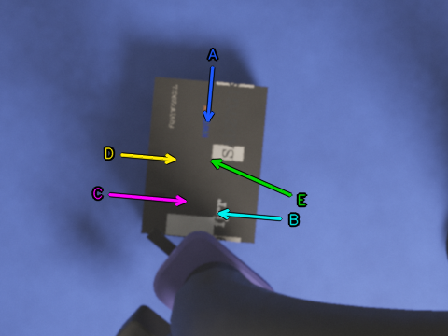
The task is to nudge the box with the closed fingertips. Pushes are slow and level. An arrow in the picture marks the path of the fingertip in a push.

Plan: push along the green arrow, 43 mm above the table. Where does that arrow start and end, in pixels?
From (290, 195) to (212, 161)

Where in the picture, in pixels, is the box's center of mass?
(204, 160)

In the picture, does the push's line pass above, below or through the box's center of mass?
Through it

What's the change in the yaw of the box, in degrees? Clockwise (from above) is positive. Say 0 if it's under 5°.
0
